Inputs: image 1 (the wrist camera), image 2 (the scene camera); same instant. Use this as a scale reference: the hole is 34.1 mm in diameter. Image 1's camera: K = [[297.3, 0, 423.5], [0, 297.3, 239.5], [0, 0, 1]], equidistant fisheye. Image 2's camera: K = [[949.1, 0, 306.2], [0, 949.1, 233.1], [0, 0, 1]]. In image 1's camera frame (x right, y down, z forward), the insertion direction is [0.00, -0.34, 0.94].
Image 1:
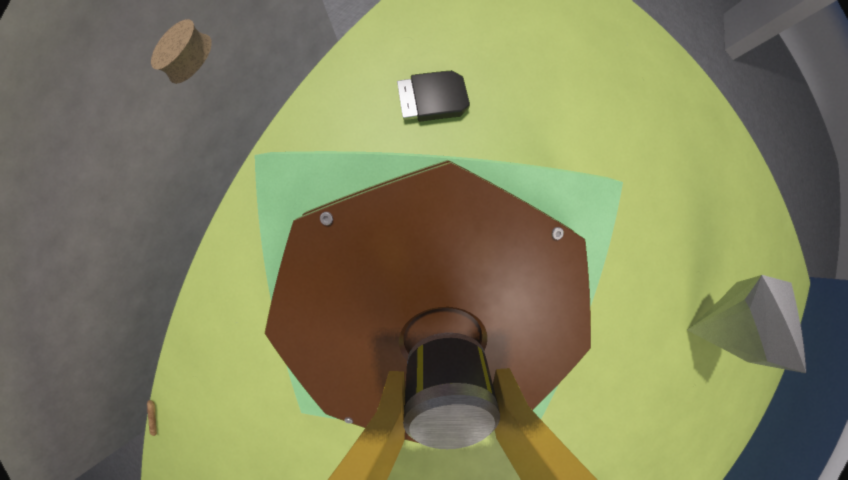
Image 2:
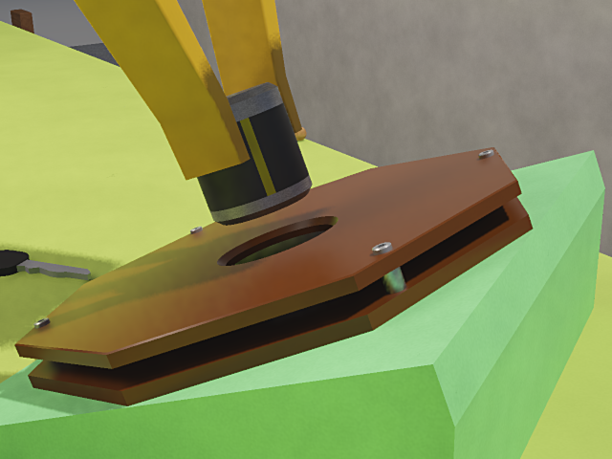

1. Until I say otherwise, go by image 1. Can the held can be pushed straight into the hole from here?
Yes. It's lined up and straight, so guide it straight in.
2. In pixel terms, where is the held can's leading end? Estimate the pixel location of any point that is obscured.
[446, 359]
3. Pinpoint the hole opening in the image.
[443, 343]
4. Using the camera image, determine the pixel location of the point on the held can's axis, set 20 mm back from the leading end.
[449, 397]
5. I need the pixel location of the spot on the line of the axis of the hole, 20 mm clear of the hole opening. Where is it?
[446, 377]
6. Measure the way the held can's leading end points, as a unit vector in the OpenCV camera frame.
[0.00, -0.34, 0.94]
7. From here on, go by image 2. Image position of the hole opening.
[277, 240]
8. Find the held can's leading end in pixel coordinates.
[265, 208]
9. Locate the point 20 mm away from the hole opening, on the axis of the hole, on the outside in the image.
[253, 176]
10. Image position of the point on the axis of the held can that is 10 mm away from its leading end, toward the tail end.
[253, 176]
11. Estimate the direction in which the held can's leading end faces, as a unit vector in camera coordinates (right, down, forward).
[0.34, 0.92, 0.18]
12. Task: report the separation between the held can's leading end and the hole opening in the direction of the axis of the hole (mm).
10
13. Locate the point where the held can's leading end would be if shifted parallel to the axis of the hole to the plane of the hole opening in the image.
[277, 240]
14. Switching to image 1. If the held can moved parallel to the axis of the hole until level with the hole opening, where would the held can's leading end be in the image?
[444, 343]
